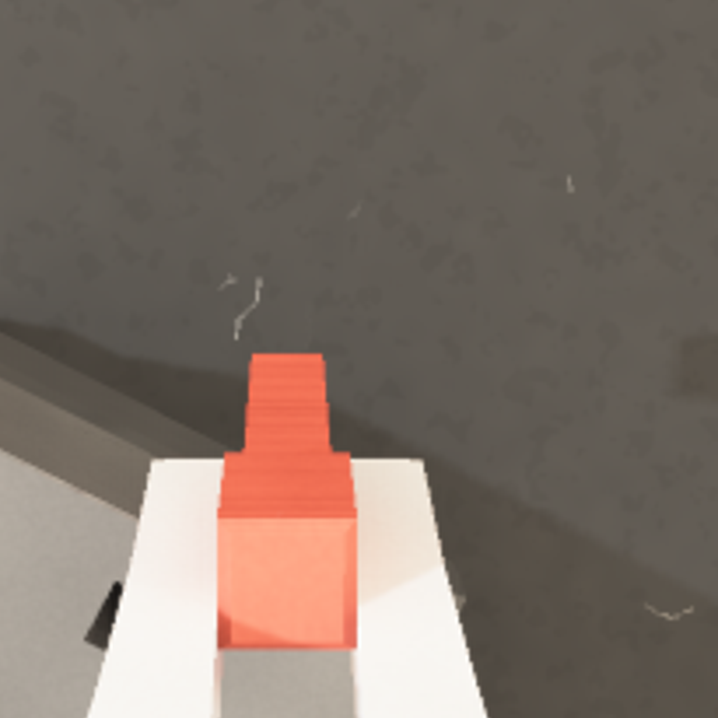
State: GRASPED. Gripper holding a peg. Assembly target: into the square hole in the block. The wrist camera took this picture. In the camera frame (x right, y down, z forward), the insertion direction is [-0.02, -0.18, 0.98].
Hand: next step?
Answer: Swing the peg's tail end 2 degrees up in the image, pivoting on its tip. Turn it 28 degrees clockwise, as seen from its tail end. Move the peg 17 mm left and 29 mm down in the image. Then push it straight in.
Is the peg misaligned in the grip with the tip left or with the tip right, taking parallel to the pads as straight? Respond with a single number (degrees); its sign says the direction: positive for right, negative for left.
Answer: 0
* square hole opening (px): [131, 626]
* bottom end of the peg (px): [287, 387]
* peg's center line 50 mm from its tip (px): [287, 529]
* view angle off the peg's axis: 13 degrees
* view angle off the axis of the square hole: 18 degrees
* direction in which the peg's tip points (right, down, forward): [0.00, -0.22, 0.98]
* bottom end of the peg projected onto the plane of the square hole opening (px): [285, 370]
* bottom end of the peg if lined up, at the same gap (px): [125, 653]
